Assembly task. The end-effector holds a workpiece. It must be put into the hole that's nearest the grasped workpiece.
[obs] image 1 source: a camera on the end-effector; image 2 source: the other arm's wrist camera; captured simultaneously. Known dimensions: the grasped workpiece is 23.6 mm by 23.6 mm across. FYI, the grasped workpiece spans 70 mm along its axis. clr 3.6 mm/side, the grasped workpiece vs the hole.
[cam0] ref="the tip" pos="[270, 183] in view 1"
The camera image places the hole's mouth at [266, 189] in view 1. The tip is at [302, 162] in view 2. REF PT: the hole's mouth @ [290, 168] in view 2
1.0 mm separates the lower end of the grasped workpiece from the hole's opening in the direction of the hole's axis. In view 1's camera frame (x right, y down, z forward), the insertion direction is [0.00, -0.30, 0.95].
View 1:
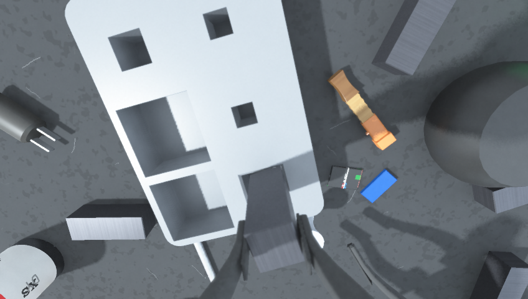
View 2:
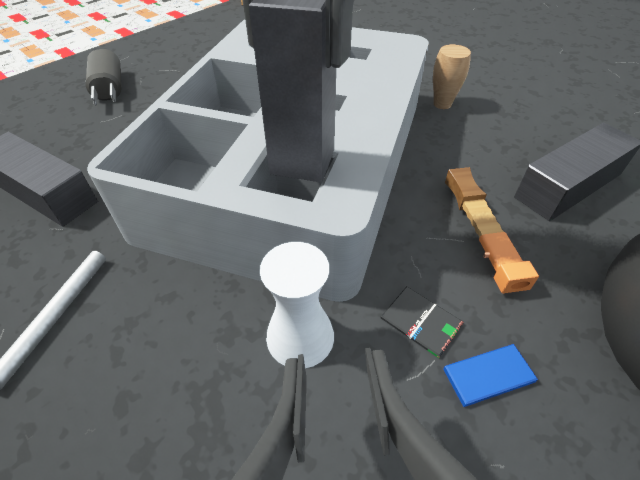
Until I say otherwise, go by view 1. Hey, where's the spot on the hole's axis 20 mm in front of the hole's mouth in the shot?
[266, 203]
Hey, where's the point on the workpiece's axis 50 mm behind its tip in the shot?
[273, 224]
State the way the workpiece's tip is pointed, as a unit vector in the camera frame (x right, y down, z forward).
[0.00, -0.30, 0.95]
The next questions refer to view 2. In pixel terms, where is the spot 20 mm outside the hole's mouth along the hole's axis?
[288, 130]
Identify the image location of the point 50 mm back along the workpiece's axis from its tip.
[298, 52]
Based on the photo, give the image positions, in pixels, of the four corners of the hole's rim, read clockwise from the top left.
[272, 142], [333, 154], [312, 198], [245, 183]
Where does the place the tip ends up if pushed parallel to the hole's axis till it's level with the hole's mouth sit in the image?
[303, 164]
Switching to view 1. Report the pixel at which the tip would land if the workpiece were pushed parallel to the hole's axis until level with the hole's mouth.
[269, 183]
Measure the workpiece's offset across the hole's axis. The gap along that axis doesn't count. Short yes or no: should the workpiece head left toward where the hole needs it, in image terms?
Yes
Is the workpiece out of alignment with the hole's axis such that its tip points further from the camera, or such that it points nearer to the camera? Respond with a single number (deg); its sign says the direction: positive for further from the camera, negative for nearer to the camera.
0.0
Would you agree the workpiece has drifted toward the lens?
Yes
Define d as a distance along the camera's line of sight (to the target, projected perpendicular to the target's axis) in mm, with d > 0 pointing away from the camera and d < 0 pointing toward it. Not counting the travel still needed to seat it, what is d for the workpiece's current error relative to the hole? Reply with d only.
-5.2
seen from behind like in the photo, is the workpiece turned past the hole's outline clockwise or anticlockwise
anticlockwise
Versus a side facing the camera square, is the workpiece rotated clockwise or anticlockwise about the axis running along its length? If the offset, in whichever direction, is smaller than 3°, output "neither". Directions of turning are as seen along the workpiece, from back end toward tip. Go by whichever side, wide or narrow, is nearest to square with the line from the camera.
anticlockwise
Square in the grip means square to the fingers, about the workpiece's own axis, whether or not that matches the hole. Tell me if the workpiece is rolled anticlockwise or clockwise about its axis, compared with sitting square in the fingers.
anticlockwise
